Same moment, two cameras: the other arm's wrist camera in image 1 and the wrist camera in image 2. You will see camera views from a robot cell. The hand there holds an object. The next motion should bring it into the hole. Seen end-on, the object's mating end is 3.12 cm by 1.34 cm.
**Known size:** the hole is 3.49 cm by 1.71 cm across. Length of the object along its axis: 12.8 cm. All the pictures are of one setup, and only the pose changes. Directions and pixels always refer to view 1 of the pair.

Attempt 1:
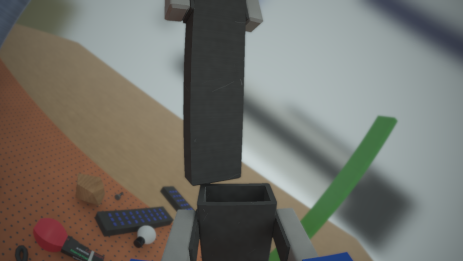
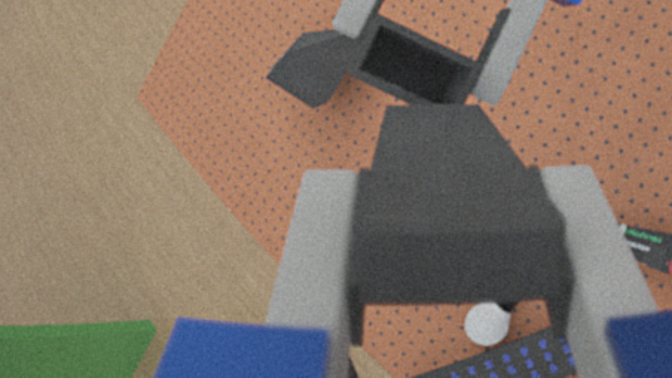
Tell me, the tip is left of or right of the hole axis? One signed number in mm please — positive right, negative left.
-13.3
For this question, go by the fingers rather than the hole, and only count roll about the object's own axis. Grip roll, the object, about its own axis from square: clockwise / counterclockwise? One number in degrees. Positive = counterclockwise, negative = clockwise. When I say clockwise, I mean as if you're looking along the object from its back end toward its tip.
0.0
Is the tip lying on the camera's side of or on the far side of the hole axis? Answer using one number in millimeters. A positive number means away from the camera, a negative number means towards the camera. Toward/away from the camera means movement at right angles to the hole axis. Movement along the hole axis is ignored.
14.0
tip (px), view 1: (212,178)
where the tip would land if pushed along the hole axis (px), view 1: (213,181)

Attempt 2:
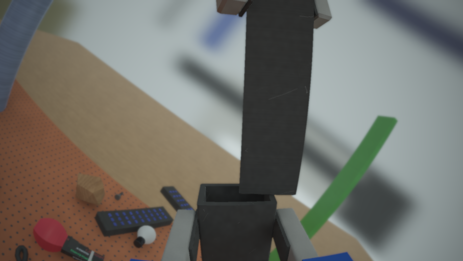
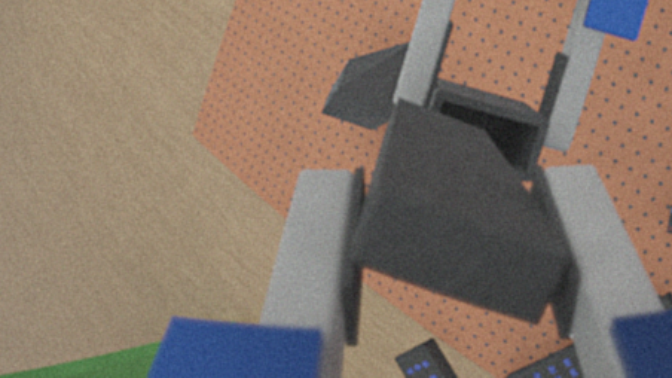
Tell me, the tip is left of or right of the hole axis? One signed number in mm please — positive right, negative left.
16.6
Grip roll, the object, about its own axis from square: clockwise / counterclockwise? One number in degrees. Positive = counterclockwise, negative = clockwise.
-22.1
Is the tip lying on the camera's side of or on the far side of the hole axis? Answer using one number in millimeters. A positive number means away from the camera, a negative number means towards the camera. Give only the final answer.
5.2
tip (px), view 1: (266,189)
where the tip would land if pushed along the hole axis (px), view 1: (266,190)
